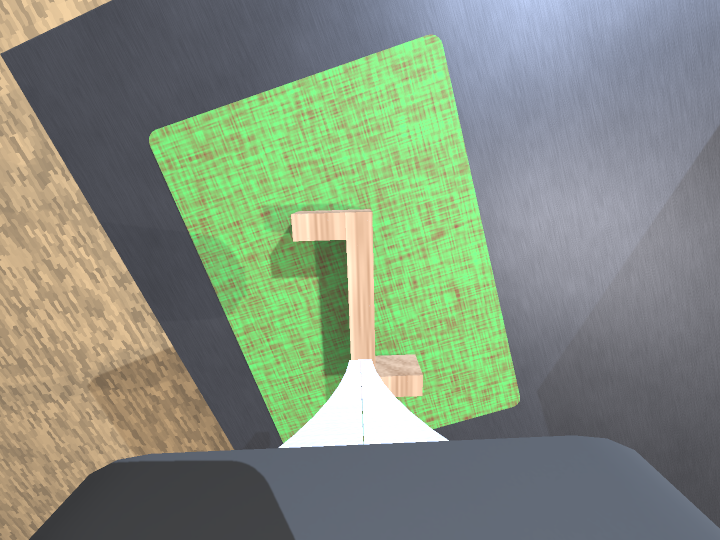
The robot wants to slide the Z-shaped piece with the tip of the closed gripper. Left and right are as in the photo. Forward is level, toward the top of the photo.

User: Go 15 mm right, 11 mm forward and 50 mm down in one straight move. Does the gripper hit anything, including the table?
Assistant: No.
